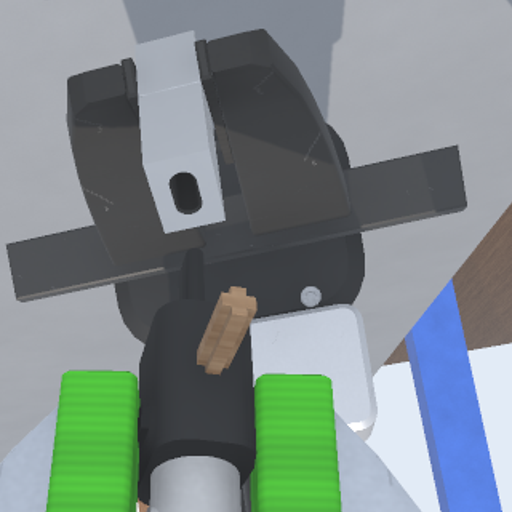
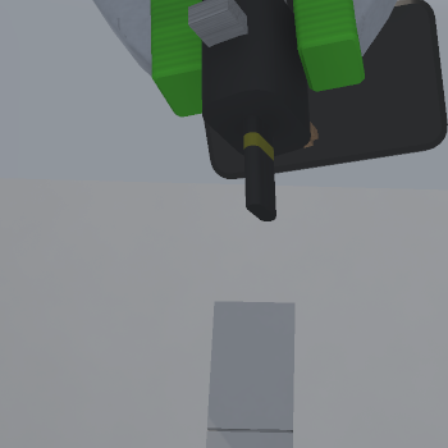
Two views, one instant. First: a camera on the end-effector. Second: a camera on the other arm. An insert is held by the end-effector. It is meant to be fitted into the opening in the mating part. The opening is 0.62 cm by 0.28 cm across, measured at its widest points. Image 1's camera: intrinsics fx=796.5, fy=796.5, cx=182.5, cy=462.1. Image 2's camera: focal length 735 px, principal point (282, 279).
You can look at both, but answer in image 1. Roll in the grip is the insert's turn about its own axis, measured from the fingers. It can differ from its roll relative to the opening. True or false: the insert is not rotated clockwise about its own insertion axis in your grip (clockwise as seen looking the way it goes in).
False
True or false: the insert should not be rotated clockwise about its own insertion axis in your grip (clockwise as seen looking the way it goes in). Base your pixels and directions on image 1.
True
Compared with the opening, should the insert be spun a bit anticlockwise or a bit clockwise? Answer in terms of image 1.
anticlockwise
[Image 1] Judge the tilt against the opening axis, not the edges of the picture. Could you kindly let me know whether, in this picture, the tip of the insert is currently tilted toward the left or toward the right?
The tip is tilted toward the right.
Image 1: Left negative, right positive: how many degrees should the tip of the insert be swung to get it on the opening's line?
-3.6°
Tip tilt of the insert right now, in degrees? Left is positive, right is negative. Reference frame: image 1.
-3.6°
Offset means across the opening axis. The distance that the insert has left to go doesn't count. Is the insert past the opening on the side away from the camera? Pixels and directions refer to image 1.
No
